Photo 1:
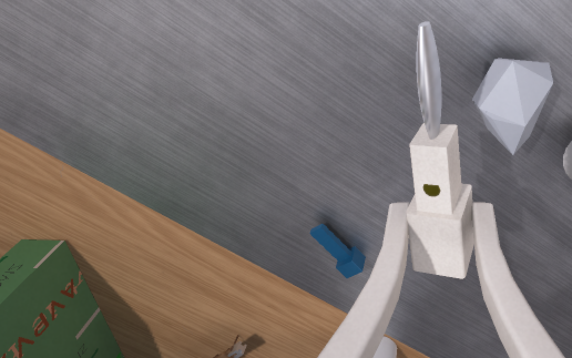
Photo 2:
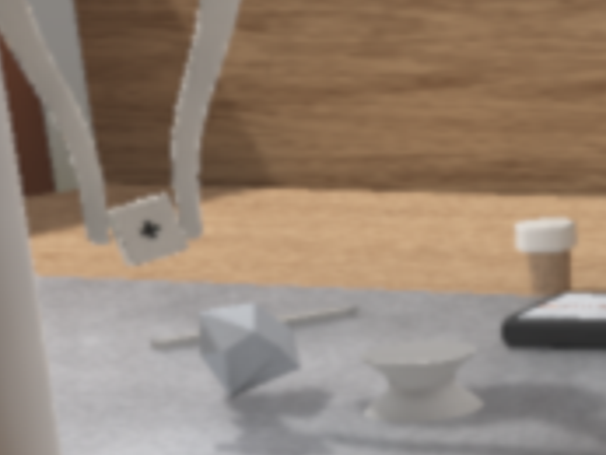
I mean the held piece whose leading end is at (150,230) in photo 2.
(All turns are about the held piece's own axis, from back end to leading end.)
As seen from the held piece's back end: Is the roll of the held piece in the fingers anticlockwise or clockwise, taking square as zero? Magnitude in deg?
clockwise, 15 degrees
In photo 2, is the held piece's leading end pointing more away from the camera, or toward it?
toward
